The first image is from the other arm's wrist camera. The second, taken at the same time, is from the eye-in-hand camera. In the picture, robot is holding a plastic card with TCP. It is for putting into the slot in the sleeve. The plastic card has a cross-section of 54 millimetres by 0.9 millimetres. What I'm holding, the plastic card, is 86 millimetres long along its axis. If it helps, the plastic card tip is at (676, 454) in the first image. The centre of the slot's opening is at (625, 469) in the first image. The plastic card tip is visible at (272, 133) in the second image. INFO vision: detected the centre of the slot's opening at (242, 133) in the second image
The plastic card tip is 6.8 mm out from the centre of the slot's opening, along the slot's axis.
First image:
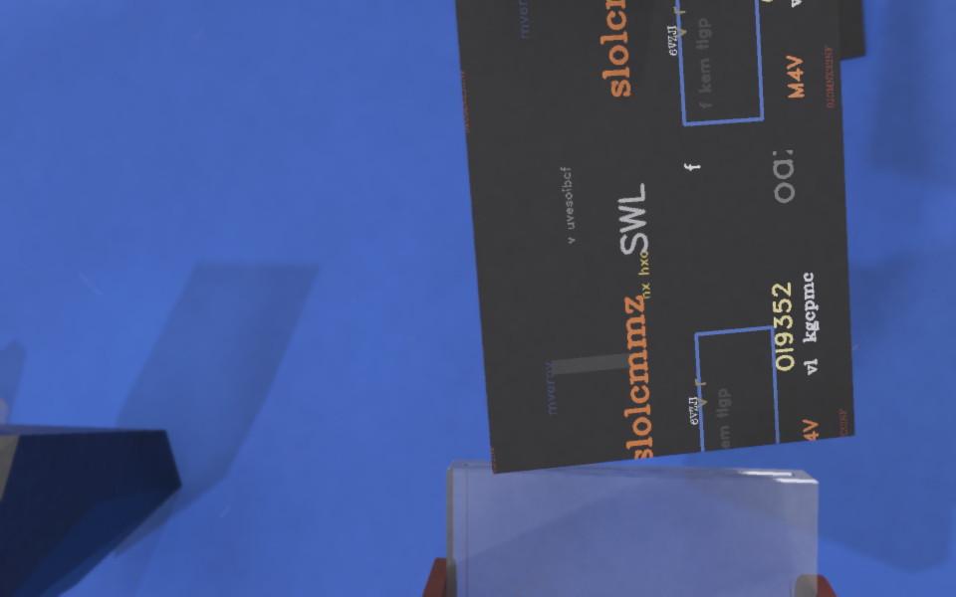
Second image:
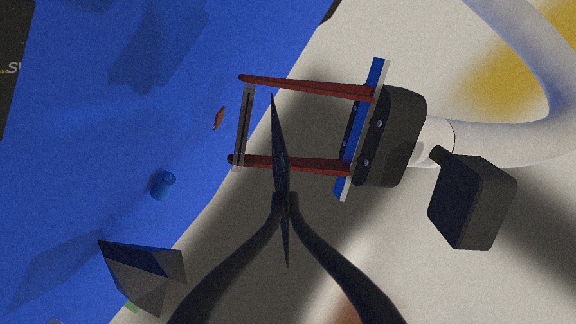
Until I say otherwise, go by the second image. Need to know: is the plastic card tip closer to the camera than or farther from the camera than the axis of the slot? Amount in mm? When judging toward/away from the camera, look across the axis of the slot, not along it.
closer, 4.3 mm
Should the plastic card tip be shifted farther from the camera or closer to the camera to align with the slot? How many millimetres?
farther, 4.3 mm
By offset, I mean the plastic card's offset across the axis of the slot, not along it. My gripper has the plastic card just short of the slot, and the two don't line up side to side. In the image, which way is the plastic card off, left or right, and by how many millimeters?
Right, 19.3 mm
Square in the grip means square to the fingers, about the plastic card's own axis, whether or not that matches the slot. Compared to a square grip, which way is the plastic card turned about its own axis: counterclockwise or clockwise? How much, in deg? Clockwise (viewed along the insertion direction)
clockwise, 1°
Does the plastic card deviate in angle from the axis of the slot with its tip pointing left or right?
left
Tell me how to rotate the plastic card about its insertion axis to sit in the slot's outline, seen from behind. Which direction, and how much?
Clockwise, 12 degrees
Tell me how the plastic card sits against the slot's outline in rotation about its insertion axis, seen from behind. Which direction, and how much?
Counterclockwise, 12 degrees
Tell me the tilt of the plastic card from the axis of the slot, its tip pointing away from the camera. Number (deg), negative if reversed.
-5
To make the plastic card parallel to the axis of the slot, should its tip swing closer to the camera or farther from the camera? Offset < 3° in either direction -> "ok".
farther
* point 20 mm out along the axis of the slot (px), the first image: (626, 352)
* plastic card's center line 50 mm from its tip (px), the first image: (656, 105)
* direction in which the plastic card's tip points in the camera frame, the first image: [0.08, 0.99, 0.08]
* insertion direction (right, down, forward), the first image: [0.00, 1.00, 0.02]
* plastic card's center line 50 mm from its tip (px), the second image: (279, 173)
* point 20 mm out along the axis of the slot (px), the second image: (240, 143)
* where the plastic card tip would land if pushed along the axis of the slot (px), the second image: (271, 129)
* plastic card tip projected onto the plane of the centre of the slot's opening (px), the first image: (676, 500)
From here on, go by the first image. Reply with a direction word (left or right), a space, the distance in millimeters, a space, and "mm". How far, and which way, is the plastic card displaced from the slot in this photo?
right 7.8 mm
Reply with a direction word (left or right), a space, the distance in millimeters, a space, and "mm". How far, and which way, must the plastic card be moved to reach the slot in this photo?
left 7.8 mm
